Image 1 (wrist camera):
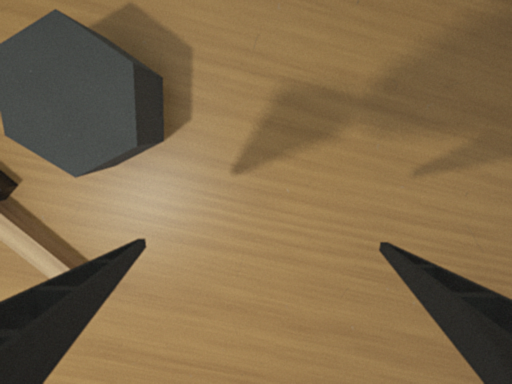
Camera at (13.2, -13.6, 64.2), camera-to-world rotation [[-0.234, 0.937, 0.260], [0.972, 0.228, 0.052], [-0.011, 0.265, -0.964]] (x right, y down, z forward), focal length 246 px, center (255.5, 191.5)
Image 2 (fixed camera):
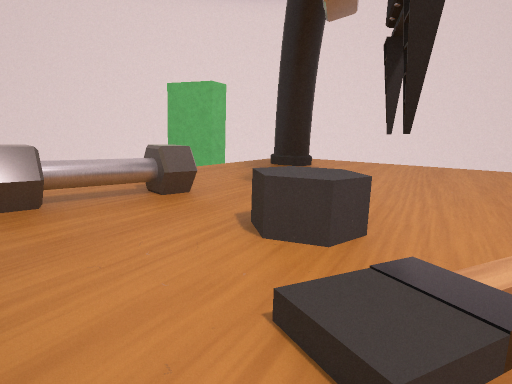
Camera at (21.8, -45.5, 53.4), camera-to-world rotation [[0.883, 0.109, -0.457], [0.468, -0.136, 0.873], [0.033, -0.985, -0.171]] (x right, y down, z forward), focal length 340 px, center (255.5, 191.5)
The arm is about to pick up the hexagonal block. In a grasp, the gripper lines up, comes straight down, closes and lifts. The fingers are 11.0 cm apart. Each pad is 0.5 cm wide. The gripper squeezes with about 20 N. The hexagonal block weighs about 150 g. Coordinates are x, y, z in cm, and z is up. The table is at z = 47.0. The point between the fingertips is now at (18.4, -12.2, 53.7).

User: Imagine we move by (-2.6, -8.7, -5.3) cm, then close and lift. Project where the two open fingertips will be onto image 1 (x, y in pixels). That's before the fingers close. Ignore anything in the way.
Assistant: (52, 138) and (225, 140)

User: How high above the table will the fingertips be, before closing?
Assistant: 1.4 cm

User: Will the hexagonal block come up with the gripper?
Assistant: No

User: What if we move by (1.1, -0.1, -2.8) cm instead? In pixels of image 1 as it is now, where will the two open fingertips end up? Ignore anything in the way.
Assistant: (163, 237) and (349, 239)

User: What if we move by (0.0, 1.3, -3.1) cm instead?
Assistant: (190, 223) and (375, 226)

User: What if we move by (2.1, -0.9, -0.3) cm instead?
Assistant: (125, 272) and (344, 275)

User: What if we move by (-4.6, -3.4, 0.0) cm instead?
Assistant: (77, 127) and (342, 130)

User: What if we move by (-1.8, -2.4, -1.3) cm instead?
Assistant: (113, 188) and (333, 191)

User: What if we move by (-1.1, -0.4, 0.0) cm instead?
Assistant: (141, 219) and (381, 222)

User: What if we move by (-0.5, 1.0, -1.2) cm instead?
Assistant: (177, 227) and (391, 230)

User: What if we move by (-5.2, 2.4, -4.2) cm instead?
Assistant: (229, 140) and (417, 142)
